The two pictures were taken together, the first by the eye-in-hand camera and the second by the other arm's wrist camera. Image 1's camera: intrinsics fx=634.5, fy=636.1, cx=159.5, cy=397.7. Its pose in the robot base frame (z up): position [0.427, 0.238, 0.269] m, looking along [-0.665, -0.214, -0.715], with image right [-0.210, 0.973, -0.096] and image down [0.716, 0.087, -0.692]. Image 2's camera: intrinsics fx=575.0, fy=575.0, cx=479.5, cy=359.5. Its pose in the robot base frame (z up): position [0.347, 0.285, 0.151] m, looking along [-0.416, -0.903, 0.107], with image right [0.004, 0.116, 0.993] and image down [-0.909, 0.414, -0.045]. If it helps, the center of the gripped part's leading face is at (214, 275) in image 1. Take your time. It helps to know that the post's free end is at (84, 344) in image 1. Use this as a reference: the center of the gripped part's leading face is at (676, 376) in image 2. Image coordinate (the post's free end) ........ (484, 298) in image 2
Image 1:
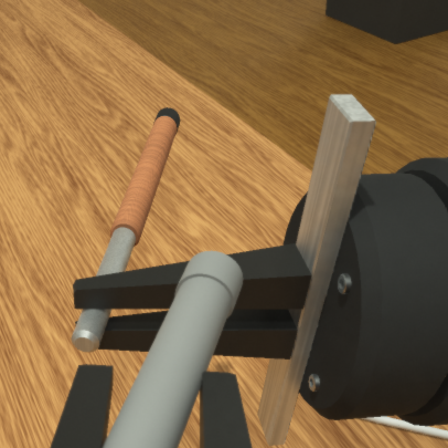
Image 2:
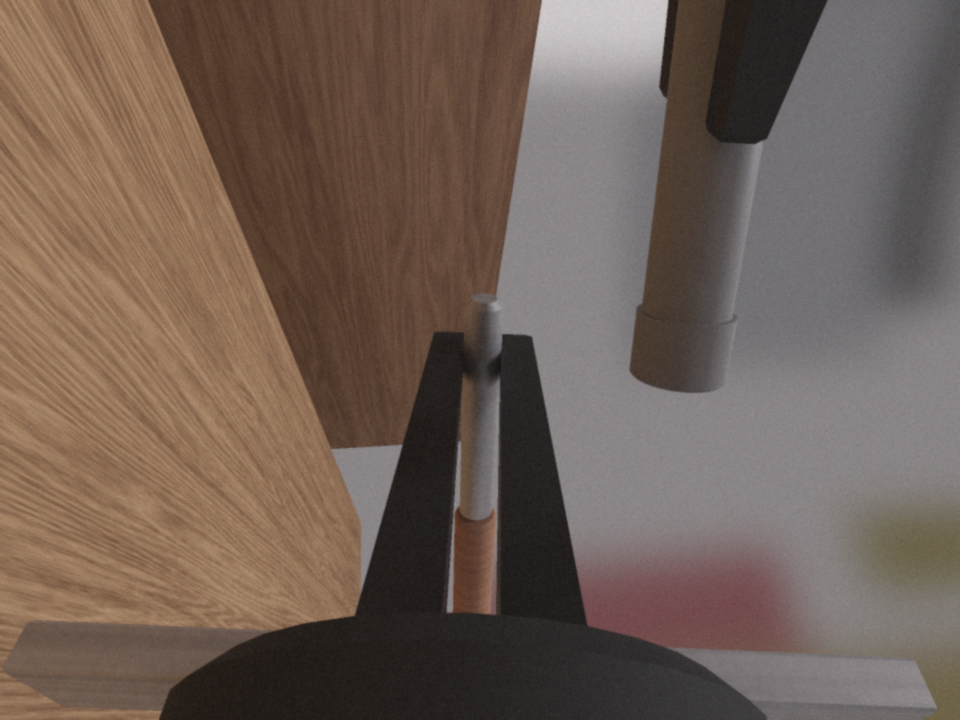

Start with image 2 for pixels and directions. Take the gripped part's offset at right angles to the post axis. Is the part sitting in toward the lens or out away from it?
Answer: in
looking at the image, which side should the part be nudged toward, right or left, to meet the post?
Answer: left
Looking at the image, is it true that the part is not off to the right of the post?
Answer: No
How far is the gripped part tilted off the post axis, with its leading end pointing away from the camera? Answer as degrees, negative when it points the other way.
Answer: -7.9
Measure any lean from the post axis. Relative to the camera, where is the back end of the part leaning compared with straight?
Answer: Away from the camera
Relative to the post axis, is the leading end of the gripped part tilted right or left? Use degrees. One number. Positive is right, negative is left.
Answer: 2.1
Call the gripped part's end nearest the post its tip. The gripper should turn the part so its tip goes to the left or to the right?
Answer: So the tip goes to the left.
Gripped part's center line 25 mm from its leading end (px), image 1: (183, 347)
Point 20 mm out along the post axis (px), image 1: (63, 399)
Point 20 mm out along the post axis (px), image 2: (489, 189)
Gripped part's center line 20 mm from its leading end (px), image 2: (698, 229)
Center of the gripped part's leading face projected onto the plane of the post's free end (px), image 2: (673, 387)
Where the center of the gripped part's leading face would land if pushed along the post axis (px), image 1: (215, 271)
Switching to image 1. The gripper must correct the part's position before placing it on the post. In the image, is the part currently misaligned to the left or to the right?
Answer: To the right
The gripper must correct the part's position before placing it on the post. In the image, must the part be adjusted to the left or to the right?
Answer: To the left
